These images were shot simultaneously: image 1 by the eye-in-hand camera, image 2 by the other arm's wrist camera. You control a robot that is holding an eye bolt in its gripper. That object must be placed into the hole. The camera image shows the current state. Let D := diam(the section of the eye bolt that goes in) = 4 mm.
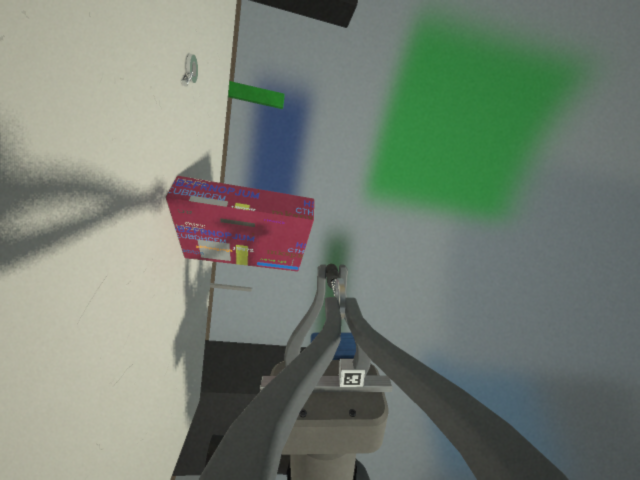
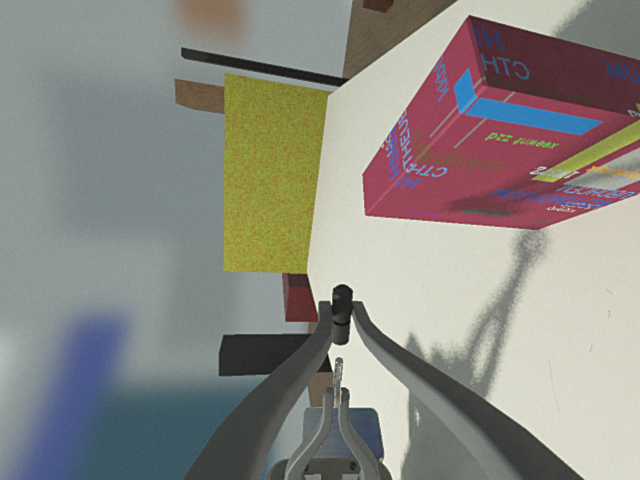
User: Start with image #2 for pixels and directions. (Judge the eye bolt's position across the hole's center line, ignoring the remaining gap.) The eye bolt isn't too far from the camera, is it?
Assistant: Yes, it is.

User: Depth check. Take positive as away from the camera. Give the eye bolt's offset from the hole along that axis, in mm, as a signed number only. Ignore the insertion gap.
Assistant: +6.9

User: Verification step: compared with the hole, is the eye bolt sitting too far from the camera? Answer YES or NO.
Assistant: YES
